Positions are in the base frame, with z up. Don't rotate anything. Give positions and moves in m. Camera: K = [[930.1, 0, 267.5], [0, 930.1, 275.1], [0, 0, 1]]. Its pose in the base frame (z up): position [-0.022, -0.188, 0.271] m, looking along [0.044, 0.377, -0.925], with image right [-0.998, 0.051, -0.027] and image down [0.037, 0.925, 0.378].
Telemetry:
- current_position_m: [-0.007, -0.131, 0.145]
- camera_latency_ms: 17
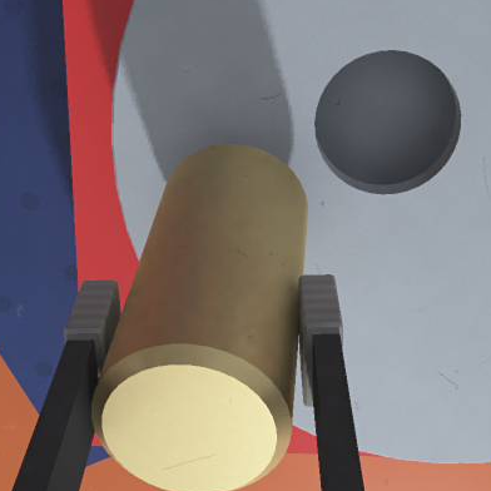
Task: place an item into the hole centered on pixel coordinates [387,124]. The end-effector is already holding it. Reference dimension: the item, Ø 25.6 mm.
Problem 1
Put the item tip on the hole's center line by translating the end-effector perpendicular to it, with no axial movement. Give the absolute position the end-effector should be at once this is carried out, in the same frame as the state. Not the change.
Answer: [-0.034, -0.143, 0.145]
